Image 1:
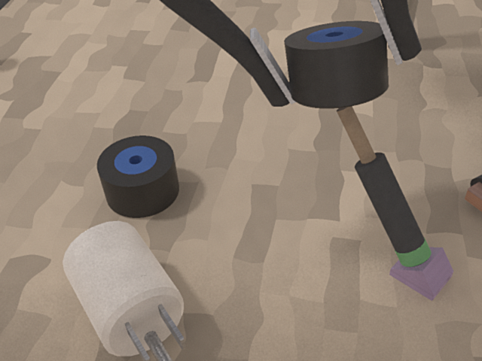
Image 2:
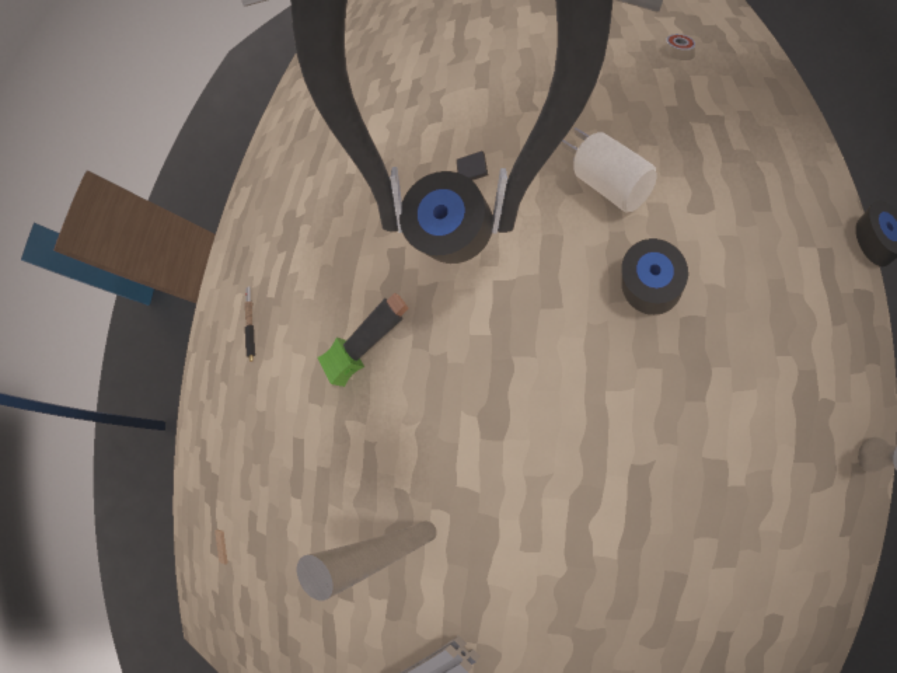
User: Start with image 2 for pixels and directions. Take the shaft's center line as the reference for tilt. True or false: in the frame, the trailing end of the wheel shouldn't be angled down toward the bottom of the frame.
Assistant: False
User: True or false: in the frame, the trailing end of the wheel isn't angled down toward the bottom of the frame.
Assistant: True
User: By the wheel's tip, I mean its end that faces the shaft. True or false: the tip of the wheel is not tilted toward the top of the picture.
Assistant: True
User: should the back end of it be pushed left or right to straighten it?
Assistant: right
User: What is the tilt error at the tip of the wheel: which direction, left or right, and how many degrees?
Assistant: Right, 20.6°
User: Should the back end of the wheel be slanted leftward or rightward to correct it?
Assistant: It should be slanted rightward.
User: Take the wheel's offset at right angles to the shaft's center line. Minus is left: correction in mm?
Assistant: 1.1 mm
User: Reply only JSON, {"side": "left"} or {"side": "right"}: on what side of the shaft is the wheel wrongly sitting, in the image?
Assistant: {"side": "left"}
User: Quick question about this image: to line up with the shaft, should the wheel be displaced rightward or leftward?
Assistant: It should be displaced rightward.
